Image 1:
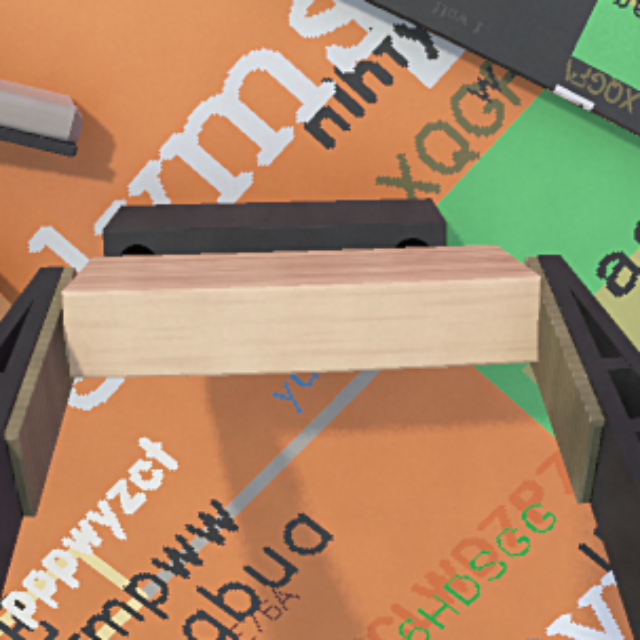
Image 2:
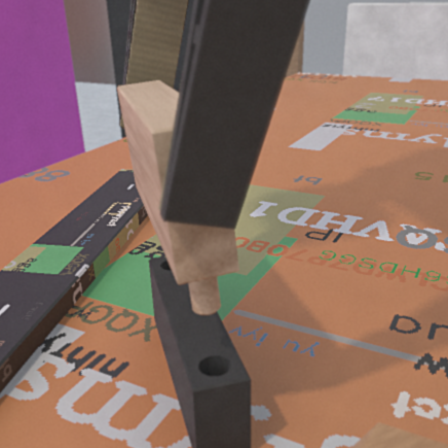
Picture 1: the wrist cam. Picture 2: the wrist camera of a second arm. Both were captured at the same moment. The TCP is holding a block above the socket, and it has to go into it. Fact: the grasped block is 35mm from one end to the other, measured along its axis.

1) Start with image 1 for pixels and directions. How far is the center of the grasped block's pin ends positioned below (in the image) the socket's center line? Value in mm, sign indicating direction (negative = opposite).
0
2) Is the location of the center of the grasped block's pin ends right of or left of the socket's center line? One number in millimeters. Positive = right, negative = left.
3
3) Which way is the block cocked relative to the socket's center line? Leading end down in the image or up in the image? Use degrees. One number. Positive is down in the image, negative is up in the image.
5
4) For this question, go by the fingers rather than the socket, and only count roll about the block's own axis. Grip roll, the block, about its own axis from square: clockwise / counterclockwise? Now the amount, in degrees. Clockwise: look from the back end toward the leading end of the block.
0 deg
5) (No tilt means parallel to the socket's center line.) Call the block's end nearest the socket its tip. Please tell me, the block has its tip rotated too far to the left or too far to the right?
Too far to the left.
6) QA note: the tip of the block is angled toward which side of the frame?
Left
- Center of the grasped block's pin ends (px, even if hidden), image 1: (294, 275)
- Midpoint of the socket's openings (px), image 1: (274, 260)
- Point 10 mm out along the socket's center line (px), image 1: (273, 277)
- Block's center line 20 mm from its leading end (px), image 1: (299, 303)
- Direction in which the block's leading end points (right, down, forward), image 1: [-0.05, -0.11, 0.99]
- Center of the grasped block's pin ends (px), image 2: (183, 261)
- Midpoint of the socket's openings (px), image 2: (190, 307)
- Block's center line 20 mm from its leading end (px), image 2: (169, 175)
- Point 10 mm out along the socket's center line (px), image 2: (187, 268)
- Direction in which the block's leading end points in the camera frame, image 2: [0.10, 0.89, 0.45]
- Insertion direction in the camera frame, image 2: [0.02, 0.89, 0.46]
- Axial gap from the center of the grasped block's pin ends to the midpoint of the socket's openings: 10 mm
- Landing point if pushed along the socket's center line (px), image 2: (186, 300)
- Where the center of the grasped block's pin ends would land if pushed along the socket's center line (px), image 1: (294, 258)
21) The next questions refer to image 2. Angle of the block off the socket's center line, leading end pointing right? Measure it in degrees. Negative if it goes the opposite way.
5
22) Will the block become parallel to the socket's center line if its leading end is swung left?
Yes
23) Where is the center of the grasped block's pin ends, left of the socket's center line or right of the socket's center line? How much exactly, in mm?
1 mm left
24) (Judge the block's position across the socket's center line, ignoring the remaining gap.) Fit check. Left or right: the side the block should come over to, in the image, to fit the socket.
Right
